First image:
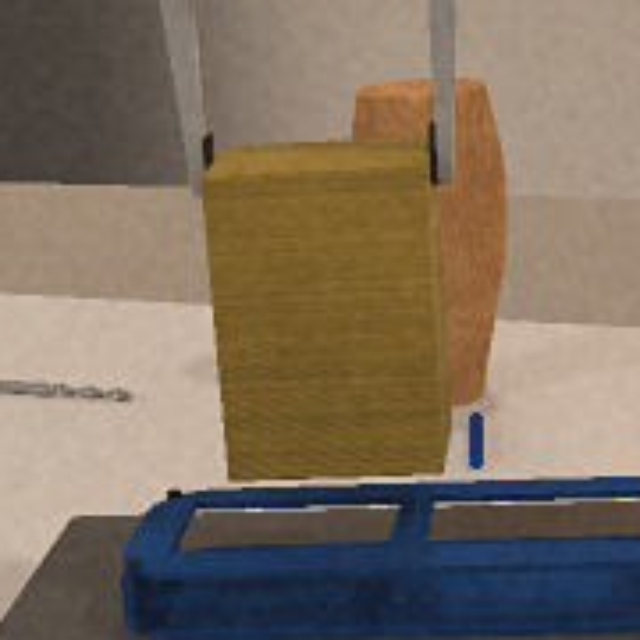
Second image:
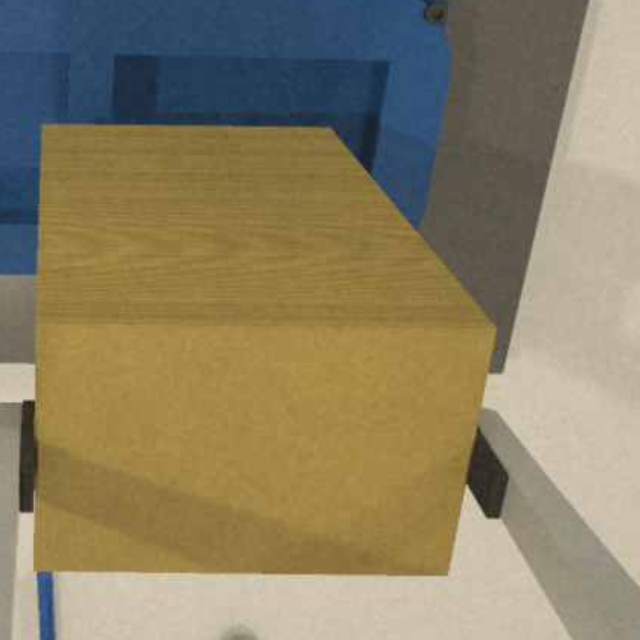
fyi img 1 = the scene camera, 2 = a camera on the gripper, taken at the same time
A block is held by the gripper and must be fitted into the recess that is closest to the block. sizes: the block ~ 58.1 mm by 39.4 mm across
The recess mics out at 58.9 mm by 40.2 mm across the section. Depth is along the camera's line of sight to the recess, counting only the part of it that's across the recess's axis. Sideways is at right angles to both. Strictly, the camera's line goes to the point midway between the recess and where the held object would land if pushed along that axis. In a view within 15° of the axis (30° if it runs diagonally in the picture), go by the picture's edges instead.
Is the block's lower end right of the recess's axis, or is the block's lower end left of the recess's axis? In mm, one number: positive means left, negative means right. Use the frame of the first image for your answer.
-16.5
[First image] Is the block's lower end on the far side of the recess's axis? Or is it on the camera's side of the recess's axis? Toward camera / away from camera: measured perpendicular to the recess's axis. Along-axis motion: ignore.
Far side
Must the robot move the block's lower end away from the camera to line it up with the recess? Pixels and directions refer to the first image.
No
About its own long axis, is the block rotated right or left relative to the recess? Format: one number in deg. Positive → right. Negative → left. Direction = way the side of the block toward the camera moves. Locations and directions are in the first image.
1
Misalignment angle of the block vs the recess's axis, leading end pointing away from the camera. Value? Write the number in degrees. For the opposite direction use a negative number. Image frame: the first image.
1
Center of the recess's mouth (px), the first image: x=288, y=524
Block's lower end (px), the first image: x=343, y=454
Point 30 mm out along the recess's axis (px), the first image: x=279, y=419
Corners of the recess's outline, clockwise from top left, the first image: x=195, y=503, x=401, y=497, x=387, y=546, x=169, y=552
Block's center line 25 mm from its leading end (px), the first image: x=336, y=368
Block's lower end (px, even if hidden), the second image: x=179, y=214
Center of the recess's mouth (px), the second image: x=243, y=146
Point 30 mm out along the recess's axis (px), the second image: x=270, y=199
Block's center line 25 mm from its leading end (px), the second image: x=195, y=266
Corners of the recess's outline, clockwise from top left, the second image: x=114, y=54, x=390, y=60, x=363, y=232, x=106, y=226
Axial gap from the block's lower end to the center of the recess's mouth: 16.4 mm
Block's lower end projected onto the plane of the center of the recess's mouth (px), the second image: x=171, y=185
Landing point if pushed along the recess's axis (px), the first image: x=347, y=511
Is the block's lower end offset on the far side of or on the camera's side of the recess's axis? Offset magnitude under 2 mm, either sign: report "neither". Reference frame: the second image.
Far side
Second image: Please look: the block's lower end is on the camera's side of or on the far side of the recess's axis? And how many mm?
2.5 mm to the far side
